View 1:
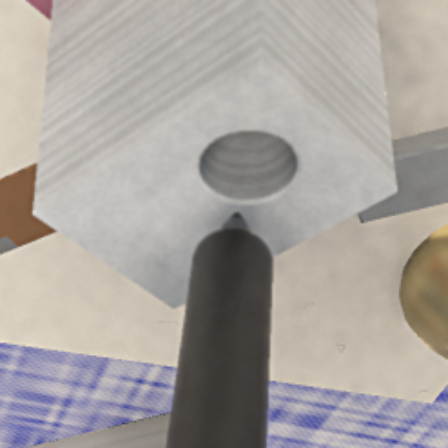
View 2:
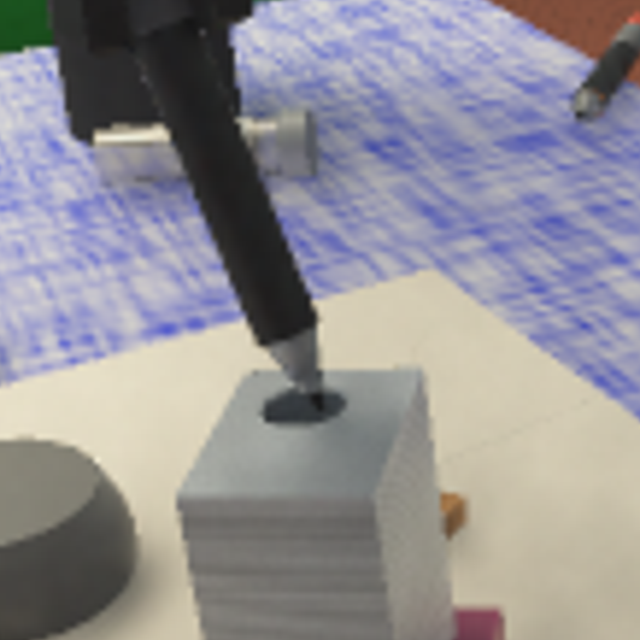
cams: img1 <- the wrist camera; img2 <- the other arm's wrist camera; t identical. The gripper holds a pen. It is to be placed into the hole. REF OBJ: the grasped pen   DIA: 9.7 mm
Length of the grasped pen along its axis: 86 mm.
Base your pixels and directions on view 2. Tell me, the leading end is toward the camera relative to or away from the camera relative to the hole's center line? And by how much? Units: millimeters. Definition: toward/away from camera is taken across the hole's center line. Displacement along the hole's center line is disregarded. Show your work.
View 2: leading end at (321, 411), hole at (303, 405)
View 1: leading end at (236, 215), hole at (248, 169)
Let g be the gap along the axis, d the offset away from view 2's camera, and s the offset to the right in view 2
s ≈ 2.5 mm
In view 2 it looks -1.1 mm out along the axis: 0.9 g + 0.44 d = -1.1
In view 1 it looks 5.7 mm out along the axis: 0.73 g - 0.55 d + 0.4 s = 5.7
Solving: g = 1.8 mm, d = -6.2 mm
So: toward, 6.2 mm
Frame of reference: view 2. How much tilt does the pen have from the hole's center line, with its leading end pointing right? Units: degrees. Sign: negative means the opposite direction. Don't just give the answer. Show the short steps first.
Leading end at (321, 411)
50 mm back along its center line: (184, 82)
If it were straight, that would be at (272, 73)
The difference has a component of 90.4 px left
At about 7.37 px/mm, that's 90.4 / 7.37 = 12.3 mm
Its back end leans asin(12.3 / 50) = 14° that way, so its leading end points right
So: 14
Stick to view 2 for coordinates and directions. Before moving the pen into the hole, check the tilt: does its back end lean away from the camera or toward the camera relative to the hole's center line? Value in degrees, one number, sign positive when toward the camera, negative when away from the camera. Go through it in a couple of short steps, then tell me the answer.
If it were straight, the pen would be seen about 64° from end-on
It's seen about 79° from end-on
Its back end leans 79 - 64 = 15° away from the camera, so its leading end points toward the camera
So: -15
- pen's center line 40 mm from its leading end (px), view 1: (220, 407)
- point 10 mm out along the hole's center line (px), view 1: (250, 231)
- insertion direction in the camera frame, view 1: [0.00, -0.85, 0.52]
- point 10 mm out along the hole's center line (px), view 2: (294, 343)
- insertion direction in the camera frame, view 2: [0.11, 0.94, 0.31]
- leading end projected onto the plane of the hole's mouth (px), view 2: (323, 422)
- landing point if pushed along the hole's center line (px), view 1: (236, 204)
